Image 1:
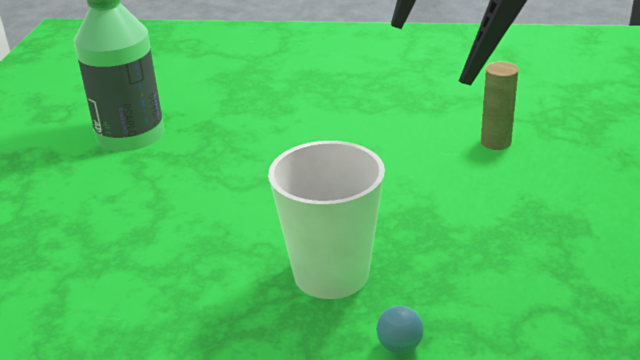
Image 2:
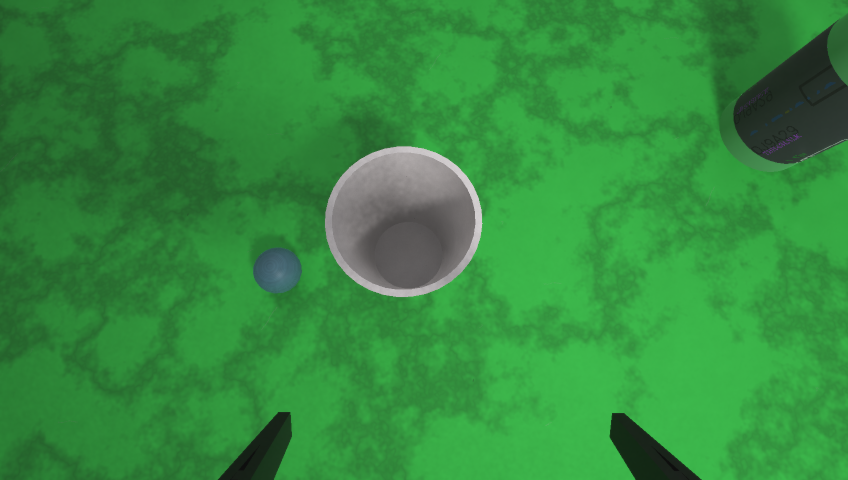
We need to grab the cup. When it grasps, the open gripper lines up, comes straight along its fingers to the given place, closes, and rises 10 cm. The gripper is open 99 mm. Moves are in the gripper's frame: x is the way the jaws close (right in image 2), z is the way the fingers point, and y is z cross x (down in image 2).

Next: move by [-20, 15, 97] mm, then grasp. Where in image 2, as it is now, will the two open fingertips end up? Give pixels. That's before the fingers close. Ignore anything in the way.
[312, 337] and [491, 337]

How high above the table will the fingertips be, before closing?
61 mm

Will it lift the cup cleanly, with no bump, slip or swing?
No.

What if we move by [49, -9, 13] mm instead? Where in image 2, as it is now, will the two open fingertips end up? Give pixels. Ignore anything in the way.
[448, 375] and [739, 376]

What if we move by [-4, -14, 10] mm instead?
[285, 366] and [588, 368]
